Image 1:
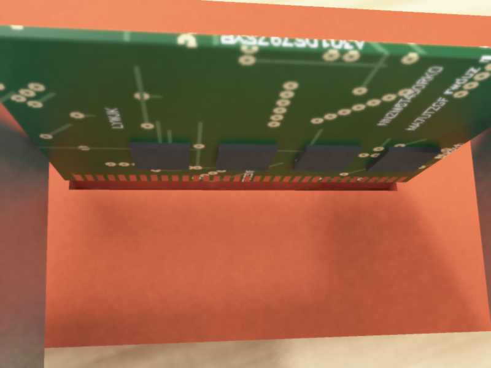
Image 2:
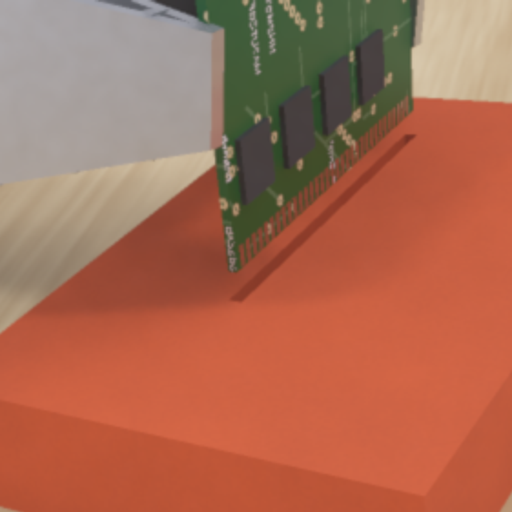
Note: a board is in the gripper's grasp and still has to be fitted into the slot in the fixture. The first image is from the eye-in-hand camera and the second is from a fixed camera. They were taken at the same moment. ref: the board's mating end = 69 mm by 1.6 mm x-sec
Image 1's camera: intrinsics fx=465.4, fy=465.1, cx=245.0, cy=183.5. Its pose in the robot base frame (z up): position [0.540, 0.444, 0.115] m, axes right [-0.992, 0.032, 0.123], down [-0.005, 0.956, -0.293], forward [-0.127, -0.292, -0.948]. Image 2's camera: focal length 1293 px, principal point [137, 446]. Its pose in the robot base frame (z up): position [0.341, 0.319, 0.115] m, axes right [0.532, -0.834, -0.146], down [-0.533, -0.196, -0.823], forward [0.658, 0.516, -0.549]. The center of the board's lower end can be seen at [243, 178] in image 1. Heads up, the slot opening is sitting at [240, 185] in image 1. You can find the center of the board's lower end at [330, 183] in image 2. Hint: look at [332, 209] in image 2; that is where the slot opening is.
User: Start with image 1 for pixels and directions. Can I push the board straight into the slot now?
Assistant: Yes. It's lined up and straight, so slide it straight in.
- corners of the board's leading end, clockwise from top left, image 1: [72, 173], [398, 175], [399, 182], [72, 180]
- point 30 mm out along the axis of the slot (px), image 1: [262, 127]
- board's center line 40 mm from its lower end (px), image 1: [282, 76]
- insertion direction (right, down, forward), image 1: [-0.12, 0.29, 0.95]
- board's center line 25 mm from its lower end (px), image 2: [320, 39]
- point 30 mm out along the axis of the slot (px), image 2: [320, 37]
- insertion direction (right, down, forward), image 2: [0.15, 0.82, 0.55]
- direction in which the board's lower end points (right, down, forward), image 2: [0.15, 0.82, 0.55]
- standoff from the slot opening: 4.8 mm
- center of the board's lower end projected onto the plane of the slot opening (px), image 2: [332, 209]
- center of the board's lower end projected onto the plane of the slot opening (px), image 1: [240, 185]

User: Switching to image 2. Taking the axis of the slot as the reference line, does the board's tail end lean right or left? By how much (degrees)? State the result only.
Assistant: 0°
